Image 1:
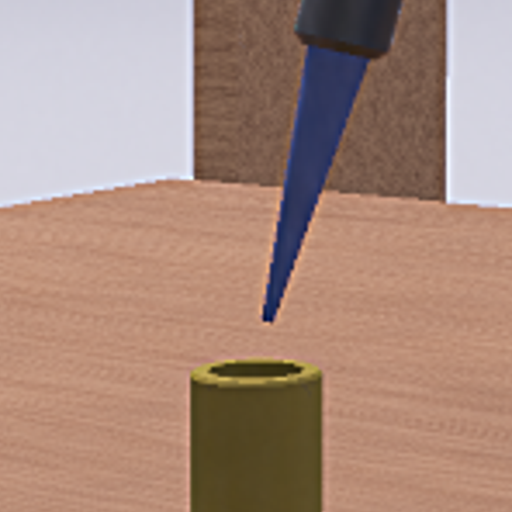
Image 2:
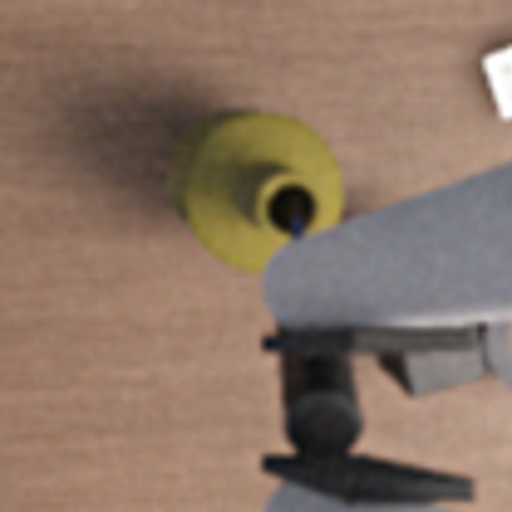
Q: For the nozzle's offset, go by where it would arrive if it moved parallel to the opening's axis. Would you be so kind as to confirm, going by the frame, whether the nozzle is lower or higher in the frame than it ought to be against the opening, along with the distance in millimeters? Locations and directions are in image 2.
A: Lower, 1.5 mm
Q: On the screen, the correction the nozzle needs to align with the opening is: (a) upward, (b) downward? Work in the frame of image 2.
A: (a) upward
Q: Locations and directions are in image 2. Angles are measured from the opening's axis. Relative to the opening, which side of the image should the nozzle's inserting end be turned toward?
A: Left
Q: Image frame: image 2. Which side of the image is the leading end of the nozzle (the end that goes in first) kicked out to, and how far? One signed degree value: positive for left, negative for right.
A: -7°
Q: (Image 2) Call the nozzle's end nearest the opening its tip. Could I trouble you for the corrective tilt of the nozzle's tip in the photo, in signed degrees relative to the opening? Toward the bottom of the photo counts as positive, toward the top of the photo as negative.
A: +14°
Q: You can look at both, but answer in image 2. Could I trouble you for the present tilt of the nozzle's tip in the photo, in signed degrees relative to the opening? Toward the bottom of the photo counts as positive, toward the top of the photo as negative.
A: -14°
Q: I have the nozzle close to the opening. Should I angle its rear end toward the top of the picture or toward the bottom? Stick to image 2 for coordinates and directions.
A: Top
